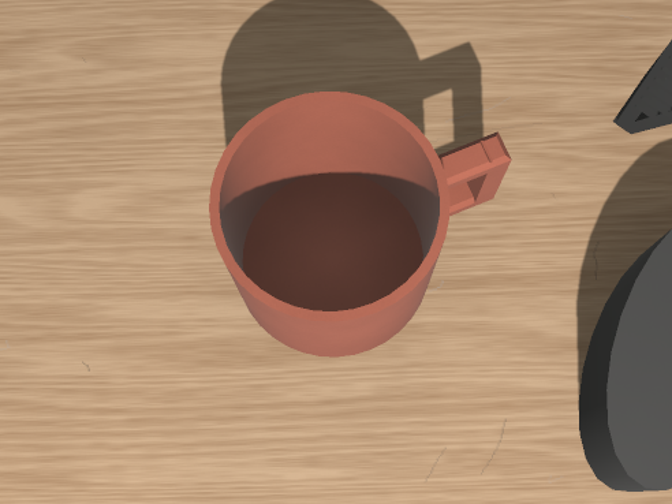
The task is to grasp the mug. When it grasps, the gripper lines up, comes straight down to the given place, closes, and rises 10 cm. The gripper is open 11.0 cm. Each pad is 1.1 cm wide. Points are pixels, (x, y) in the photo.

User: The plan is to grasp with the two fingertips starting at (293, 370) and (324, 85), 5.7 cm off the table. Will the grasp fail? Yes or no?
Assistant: No
